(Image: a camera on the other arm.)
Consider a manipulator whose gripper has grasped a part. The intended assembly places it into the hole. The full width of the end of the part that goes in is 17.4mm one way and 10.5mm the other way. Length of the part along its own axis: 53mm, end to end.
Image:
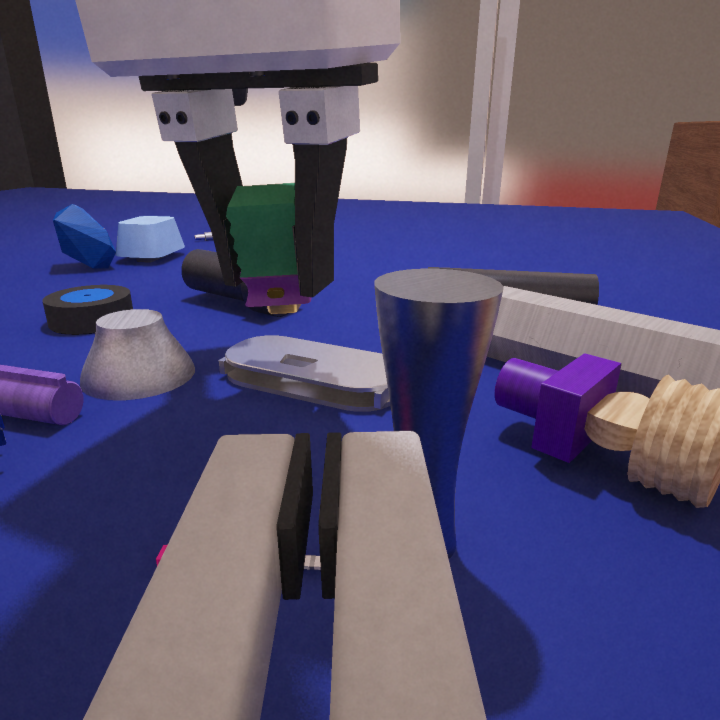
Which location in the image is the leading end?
x=284, y=307

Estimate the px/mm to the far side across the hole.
0.8

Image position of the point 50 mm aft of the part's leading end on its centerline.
x=265, y=200

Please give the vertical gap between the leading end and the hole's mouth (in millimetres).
26.5 mm

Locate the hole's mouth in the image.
x=296, y=360

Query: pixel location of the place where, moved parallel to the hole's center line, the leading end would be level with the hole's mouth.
x=286, y=361

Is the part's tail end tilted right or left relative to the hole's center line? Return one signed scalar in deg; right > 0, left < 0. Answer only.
-6

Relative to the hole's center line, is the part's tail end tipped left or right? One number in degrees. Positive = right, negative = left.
-6

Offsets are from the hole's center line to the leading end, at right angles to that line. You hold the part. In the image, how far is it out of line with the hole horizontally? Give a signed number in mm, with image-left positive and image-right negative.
+4.7 mm

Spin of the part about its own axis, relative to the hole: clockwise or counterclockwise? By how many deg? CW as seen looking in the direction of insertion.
Counterclockwise, 24°

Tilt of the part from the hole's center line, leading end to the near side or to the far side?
Far side

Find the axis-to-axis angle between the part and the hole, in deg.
16°
